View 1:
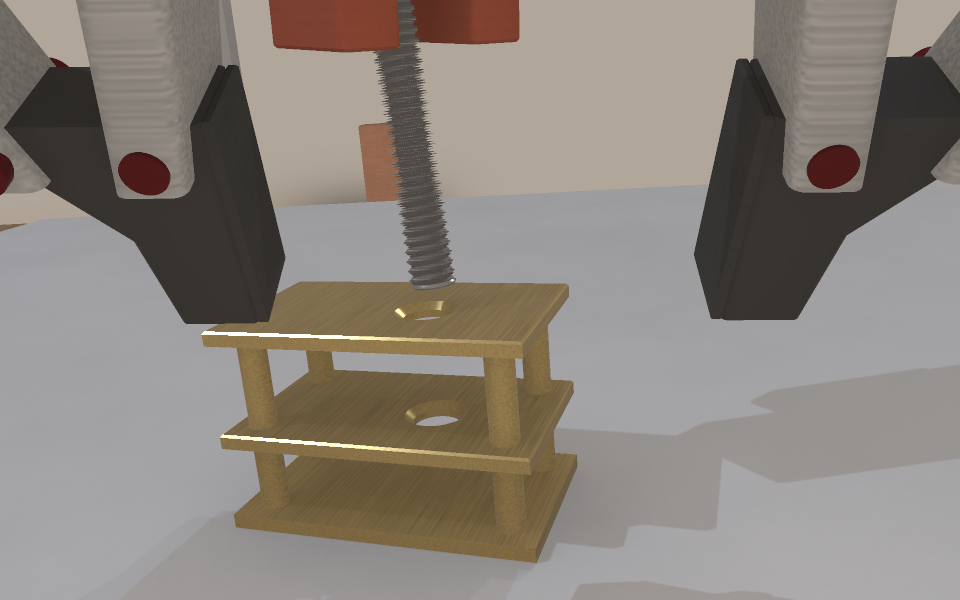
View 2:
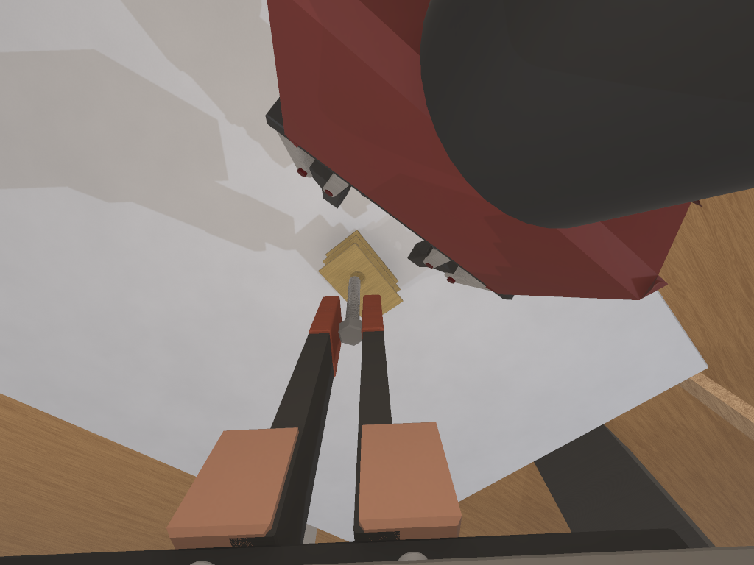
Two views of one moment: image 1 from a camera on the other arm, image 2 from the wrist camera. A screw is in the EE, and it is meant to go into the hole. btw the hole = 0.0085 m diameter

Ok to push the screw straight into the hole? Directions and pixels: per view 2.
No. Tilt the screw's back end 5.3° toward the viewer, pivoting on its tip. Move the screw 2 mm to the right. Then push it straight in.
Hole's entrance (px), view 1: (426, 310)
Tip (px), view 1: (433, 285)
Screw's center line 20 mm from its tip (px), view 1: (415, 167)
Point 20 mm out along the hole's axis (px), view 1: (414, 193)
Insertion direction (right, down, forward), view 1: [0.08, 0.96, 0.27]
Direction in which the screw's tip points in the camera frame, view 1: [0.14, 0.97, 0.21]
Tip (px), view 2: (354, 280)
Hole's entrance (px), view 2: (357, 278)
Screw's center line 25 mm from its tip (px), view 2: (353, 301)
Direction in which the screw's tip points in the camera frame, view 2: [-0.03, -0.51, 0.86]
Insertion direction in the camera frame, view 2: [-0.02, -0.43, 0.90]
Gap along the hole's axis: 4 mm
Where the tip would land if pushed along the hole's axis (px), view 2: (355, 278)
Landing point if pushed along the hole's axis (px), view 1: (435, 308)
